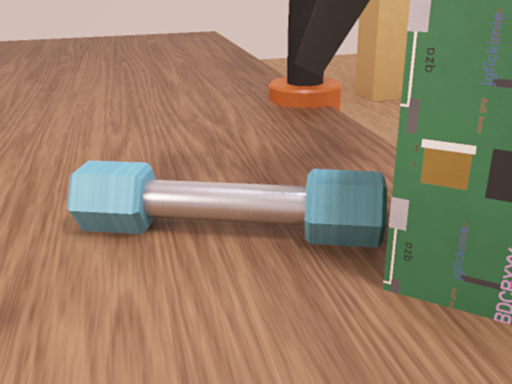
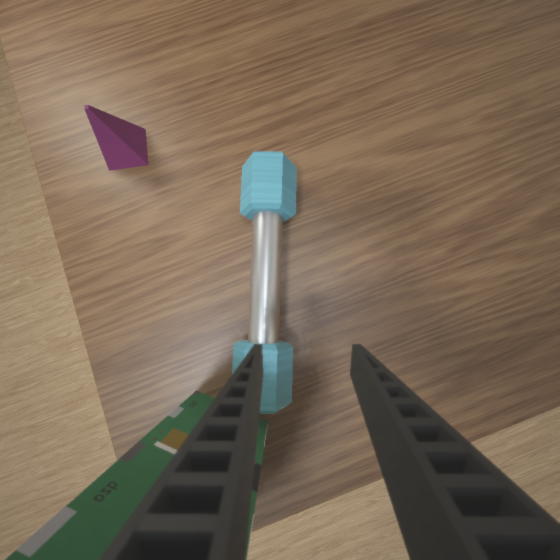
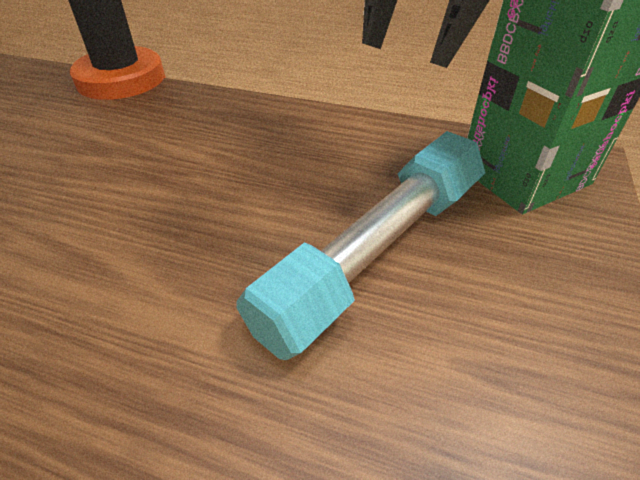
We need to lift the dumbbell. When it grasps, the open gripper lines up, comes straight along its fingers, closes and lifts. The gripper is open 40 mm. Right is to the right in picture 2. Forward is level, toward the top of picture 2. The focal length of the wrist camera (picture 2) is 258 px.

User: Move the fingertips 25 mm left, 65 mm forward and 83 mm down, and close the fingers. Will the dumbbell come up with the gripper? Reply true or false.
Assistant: true

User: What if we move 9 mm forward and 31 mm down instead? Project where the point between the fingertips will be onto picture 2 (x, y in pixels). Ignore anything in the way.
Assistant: (302, 333)

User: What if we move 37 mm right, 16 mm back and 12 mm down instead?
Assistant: (381, 389)

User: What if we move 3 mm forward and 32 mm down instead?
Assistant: (302, 344)

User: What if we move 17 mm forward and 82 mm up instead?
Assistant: (352, 345)
